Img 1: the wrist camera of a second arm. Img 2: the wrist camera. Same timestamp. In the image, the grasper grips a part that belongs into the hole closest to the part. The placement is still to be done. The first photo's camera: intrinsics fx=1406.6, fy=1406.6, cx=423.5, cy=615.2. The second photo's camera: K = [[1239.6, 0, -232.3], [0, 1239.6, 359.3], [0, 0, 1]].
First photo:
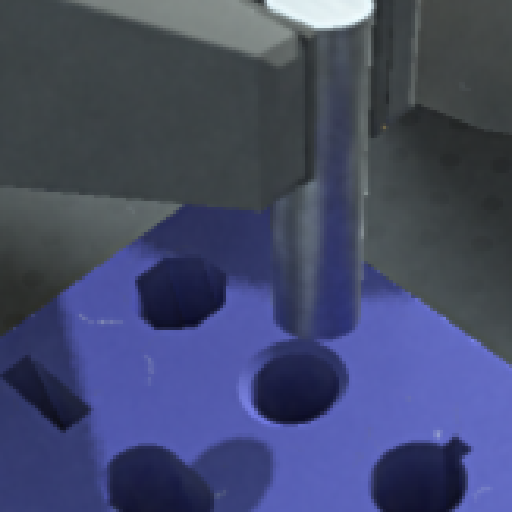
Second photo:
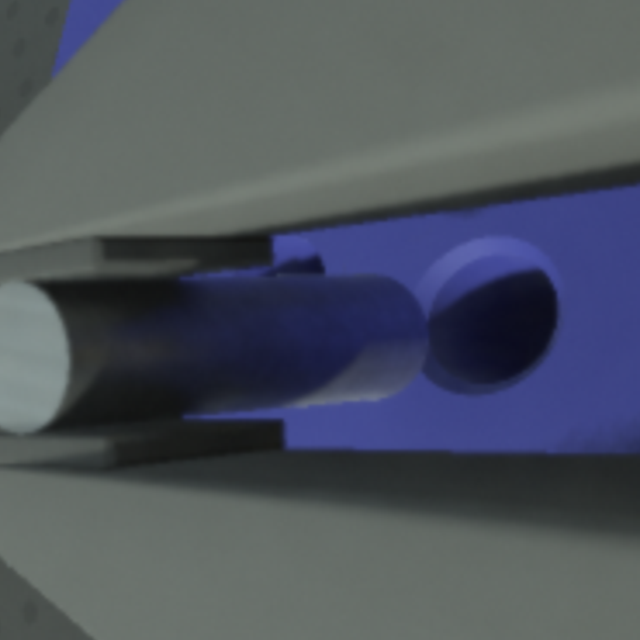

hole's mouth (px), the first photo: (292, 382)
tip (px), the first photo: (316, 313)
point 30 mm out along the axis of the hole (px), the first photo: (255, 220)
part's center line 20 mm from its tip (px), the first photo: (317, 175)
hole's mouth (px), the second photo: (481, 315)
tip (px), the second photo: (369, 336)
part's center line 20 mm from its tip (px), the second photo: (212, 345)
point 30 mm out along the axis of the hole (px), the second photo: (256, 239)
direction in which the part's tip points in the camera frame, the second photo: [0.88, -0.05, 0.48]
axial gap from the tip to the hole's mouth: 11.4 mm
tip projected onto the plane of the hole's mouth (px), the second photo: (448, 360)
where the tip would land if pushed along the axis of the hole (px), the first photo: (327, 370)

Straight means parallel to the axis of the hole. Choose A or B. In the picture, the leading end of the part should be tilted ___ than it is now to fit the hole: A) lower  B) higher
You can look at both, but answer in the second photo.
A

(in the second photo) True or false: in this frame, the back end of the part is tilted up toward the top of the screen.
False

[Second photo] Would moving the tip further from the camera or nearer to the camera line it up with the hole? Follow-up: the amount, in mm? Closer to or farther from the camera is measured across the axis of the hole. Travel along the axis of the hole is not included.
1.2 mm nearer

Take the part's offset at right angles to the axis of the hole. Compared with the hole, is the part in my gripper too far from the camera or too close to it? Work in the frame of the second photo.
It's too far from the camera.

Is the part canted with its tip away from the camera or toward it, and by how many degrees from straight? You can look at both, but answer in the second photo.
Tip away from the camera, 5.5°

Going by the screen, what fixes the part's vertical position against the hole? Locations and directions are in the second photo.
Bring it higher

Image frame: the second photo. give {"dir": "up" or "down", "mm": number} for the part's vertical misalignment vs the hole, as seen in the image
{"dir": "down", "mm": 4.9}

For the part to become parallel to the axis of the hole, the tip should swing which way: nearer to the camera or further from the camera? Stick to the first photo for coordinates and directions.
further

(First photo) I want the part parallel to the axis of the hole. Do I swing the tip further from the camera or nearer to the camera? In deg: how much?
10.2 degrees further
